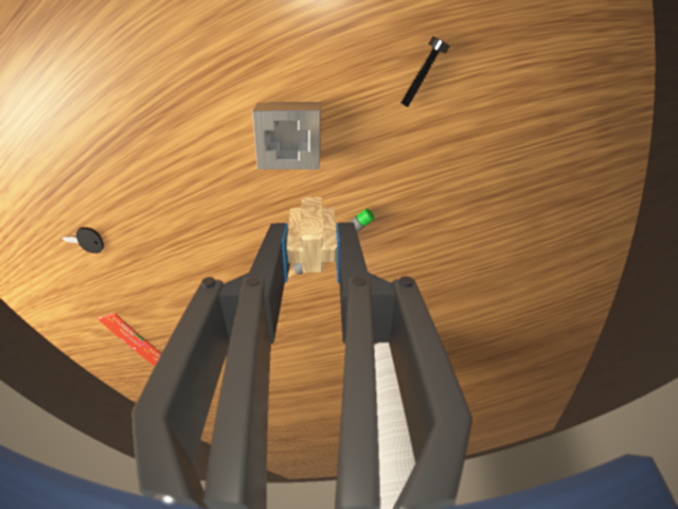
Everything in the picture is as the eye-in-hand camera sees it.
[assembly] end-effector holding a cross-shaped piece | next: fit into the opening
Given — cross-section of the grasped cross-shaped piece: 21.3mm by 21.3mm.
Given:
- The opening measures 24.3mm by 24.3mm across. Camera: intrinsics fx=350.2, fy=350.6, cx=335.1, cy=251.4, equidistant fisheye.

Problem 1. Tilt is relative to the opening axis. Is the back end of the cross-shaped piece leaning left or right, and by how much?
Right, 2°
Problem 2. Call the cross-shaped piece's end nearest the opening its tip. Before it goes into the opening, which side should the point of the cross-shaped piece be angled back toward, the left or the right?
It should be angled back toward the right.
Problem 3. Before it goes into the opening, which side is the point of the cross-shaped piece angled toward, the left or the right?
It's angled toward the left.
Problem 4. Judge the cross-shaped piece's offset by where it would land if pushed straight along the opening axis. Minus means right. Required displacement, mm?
19.2 mm
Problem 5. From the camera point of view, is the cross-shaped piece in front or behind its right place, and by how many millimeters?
Behind, 17.3 mm
